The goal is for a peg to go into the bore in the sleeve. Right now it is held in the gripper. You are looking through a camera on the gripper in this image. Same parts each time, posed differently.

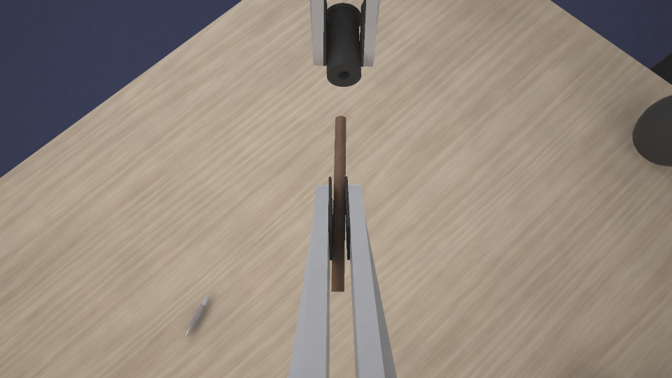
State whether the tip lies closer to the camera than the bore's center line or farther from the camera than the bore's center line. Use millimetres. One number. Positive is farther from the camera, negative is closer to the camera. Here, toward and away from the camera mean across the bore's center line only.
-1.6
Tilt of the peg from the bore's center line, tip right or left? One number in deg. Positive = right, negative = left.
2
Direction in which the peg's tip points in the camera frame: [0.02, -0.93, 0.35]

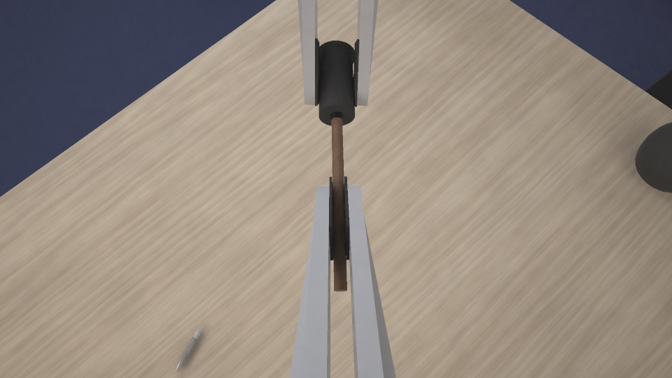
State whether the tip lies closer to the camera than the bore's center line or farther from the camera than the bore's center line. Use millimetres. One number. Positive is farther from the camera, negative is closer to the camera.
0.0
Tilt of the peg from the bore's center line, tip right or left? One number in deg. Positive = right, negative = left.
0
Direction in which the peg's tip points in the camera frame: [-0.02, -0.92, 0.40]

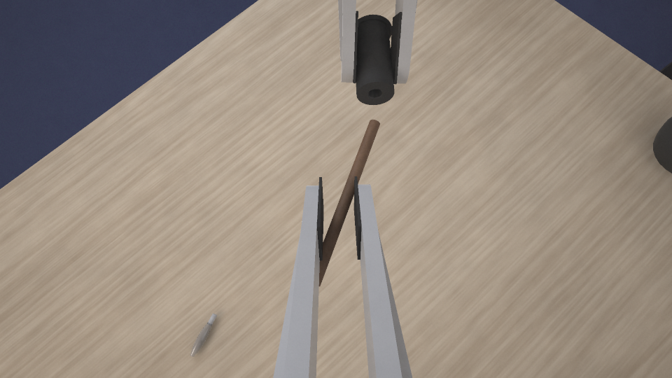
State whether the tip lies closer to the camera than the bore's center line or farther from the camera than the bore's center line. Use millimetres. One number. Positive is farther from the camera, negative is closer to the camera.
6.4
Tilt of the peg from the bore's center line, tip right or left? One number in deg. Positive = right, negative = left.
21
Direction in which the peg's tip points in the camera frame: [0.34, -0.88, 0.34]

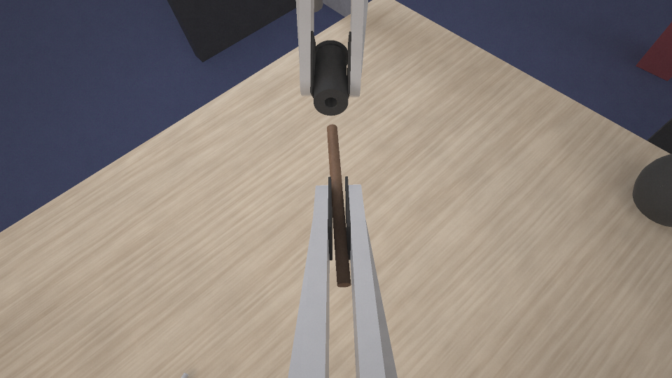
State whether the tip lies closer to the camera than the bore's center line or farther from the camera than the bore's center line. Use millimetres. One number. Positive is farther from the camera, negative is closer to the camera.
3.8
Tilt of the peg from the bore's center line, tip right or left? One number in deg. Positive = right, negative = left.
-3
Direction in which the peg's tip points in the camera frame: [-0.06, -0.84, 0.54]

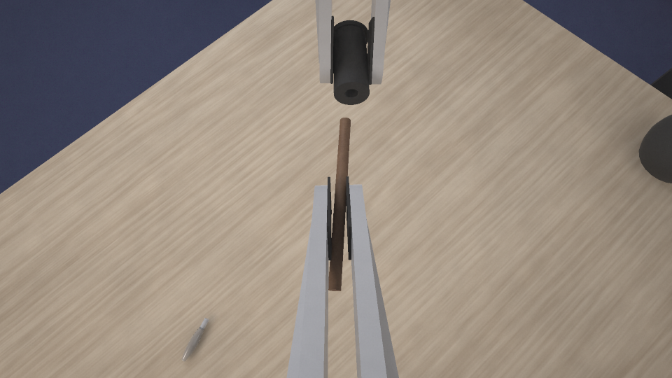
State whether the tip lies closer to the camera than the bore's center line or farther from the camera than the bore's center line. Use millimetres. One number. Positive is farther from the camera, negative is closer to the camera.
1.6
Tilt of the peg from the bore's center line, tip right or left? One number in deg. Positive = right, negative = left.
5
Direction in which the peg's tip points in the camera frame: [0.06, -0.92, 0.40]

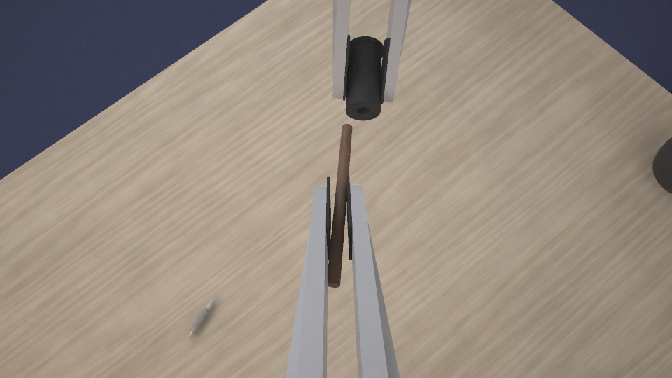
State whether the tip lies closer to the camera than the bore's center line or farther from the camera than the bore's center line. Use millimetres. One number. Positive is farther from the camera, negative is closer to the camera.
0.5
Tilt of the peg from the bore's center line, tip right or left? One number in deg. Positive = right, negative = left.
2
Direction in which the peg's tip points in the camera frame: [0.08, -0.84, 0.53]

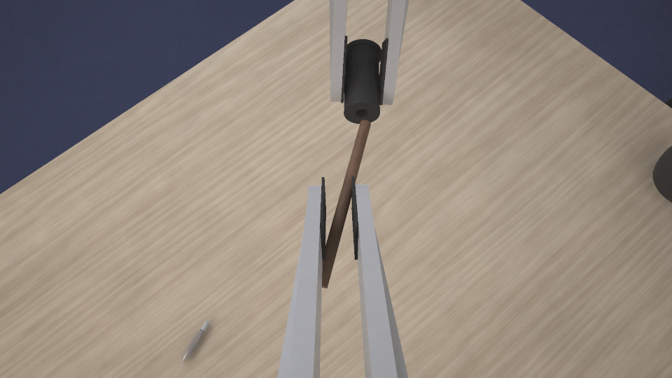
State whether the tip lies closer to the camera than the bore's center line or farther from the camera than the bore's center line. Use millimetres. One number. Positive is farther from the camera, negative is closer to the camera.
0.2
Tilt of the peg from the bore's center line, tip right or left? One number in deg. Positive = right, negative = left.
13
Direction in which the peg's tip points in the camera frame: [0.25, -0.88, 0.40]

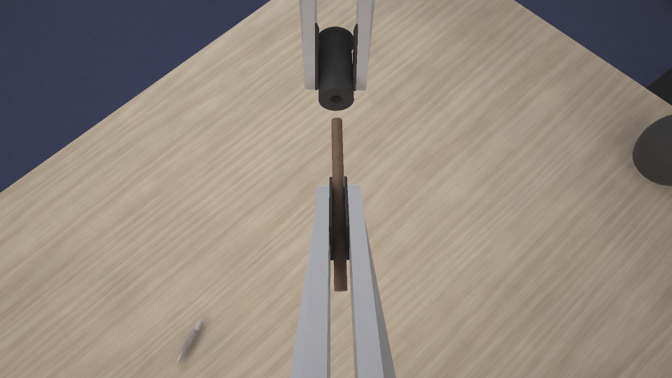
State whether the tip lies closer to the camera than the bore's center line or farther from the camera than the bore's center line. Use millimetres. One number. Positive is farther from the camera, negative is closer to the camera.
0.0
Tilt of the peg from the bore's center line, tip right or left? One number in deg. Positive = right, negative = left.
0
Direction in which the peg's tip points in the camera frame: [-0.02, -0.92, 0.40]
